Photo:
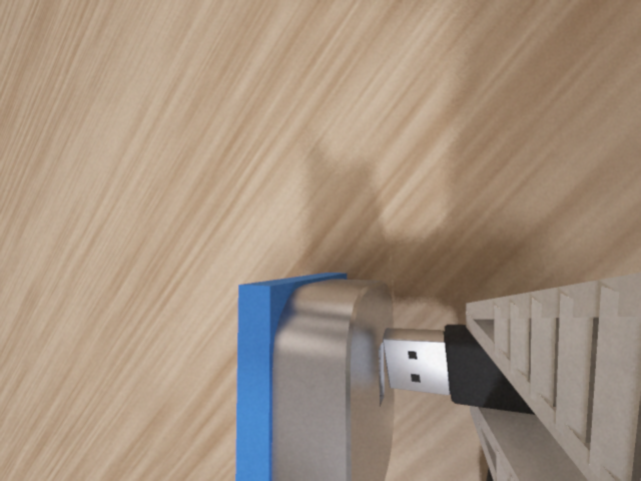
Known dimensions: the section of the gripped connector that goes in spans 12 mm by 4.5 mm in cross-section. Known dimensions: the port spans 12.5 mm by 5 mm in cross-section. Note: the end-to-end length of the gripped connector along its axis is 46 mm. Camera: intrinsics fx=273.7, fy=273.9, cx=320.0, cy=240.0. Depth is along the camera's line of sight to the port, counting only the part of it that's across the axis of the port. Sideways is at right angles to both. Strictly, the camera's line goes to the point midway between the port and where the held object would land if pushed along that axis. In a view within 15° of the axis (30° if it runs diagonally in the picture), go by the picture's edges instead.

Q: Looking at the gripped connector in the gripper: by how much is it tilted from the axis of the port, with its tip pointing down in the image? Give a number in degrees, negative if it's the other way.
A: 3

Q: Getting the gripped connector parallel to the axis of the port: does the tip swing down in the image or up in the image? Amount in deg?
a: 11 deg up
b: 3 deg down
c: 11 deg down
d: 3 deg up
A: d

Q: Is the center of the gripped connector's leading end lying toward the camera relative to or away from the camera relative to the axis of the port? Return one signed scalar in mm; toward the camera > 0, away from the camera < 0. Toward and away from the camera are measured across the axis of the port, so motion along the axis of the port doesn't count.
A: 2

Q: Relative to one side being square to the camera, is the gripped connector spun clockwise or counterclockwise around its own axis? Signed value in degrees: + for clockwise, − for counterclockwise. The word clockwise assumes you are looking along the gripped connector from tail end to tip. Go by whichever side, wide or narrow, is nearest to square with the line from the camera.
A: -36

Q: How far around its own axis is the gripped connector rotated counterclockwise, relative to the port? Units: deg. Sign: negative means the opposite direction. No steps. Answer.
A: 17

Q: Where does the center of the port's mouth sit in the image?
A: (381, 373)

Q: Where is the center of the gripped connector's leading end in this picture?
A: (387, 357)

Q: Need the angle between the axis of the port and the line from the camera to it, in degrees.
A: 79 deg

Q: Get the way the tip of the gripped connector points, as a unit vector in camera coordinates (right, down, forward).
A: [-0.91, 0.09, 0.41]

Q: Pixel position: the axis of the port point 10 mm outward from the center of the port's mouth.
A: (429, 381)

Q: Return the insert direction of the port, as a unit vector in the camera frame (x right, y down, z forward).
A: [-0.91, 0.03, 0.41]

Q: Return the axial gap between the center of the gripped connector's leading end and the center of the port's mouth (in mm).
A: 2 mm

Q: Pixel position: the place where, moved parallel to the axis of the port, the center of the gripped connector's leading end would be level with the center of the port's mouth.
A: (380, 356)

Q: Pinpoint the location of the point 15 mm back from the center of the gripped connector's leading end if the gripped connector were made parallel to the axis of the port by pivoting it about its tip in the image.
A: (464, 368)
